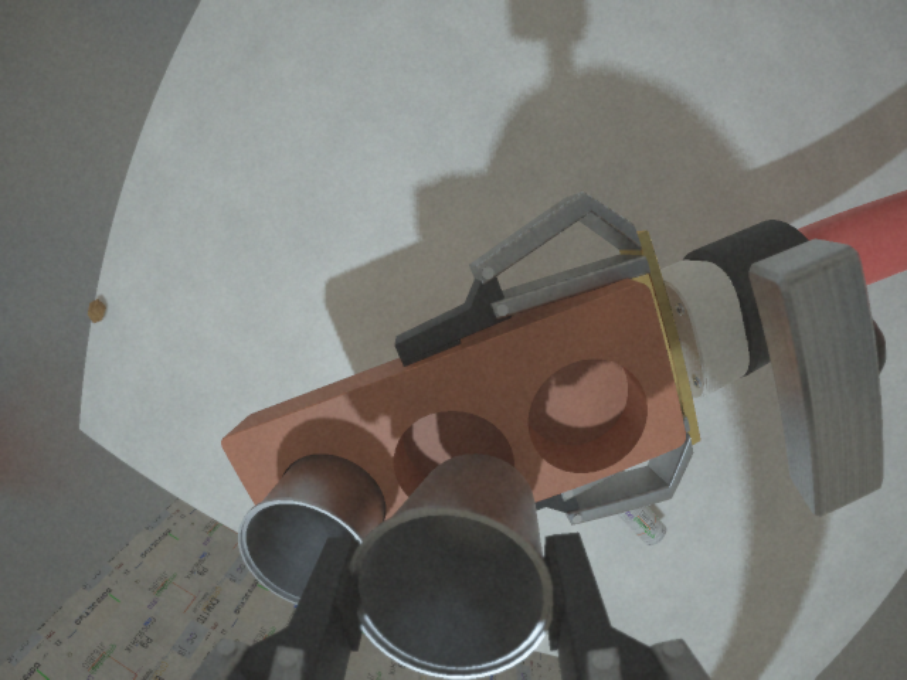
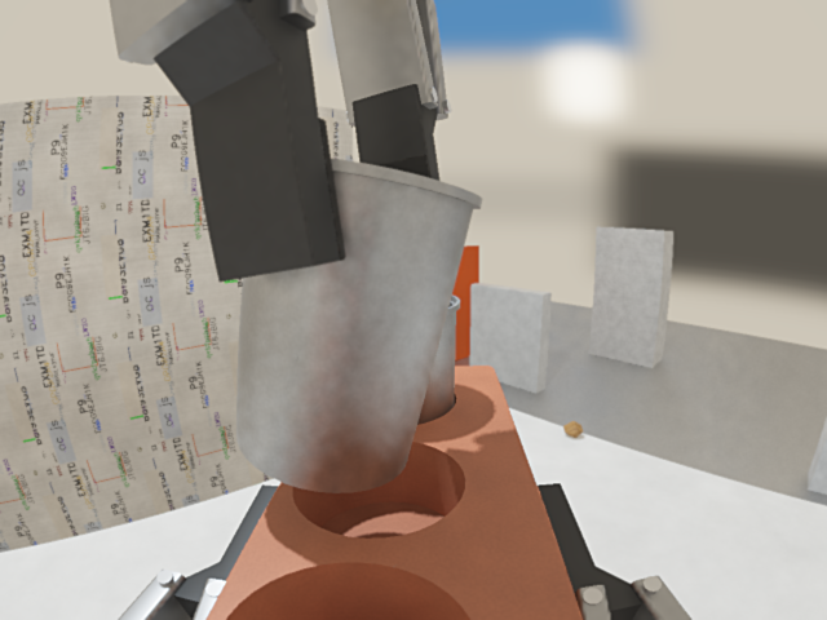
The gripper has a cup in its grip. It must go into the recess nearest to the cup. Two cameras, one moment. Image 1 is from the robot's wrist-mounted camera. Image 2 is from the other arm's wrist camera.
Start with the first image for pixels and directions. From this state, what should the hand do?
Swing the cup's tail end 6.5 deg to the right and 12.3 deg away from the viewer, pivoting on its leading end. Shift the cup 9.4 mm to the left and 9.7 mm toward the viewer. Then guide it straight in.
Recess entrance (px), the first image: (453, 466)
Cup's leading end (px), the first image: (475, 510)
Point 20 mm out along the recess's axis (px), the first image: (451, 493)
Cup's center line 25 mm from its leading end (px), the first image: (467, 537)
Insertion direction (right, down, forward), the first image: [0.05, -0.23, 0.97]
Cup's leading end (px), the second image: (322, 440)
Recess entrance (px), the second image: (378, 481)
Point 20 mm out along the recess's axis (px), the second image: (372, 418)
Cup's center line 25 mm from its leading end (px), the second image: (335, 350)
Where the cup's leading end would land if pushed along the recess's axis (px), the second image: (330, 489)
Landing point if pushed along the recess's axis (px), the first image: (476, 488)
